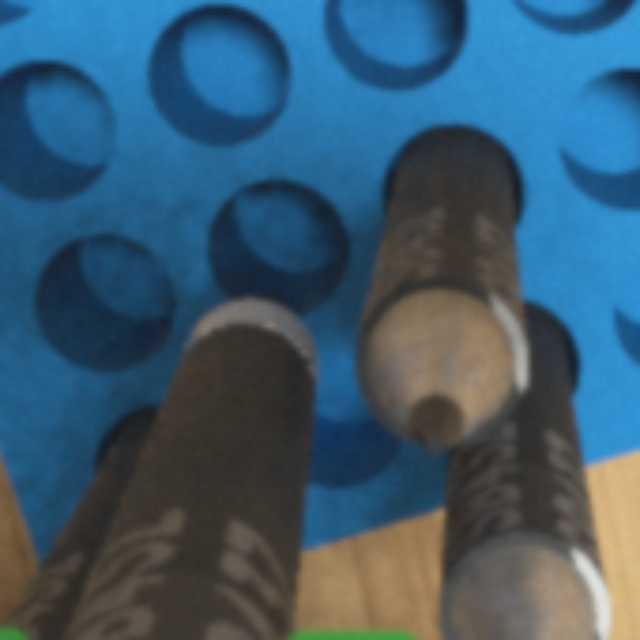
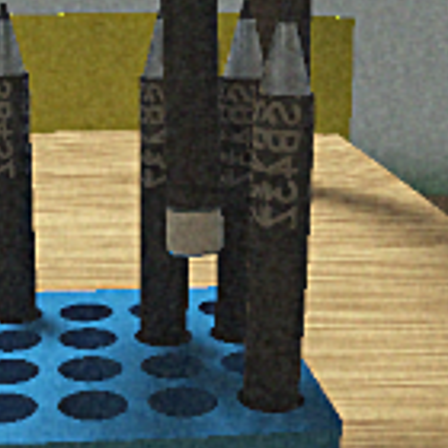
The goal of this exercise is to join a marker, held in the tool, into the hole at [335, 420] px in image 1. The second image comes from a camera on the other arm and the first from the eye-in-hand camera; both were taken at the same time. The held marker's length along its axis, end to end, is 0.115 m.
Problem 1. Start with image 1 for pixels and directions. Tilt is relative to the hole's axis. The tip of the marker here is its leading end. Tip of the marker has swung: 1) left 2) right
1

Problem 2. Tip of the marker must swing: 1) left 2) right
2

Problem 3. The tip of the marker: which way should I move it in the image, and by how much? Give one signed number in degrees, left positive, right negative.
-2.7°

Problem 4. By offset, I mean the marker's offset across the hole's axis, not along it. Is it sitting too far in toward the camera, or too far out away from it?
Too far in toward the camera

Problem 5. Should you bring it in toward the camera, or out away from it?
Out away from it

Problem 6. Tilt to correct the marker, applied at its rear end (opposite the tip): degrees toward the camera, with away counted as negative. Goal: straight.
-3.4°

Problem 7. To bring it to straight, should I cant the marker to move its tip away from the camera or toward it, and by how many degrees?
Tip toward the camera, 3.4°

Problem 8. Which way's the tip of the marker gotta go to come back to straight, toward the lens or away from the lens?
Toward

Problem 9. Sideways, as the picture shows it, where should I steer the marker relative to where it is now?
Further right

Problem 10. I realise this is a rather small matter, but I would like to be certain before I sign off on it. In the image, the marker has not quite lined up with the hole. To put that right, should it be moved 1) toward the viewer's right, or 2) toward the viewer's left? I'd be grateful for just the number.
1
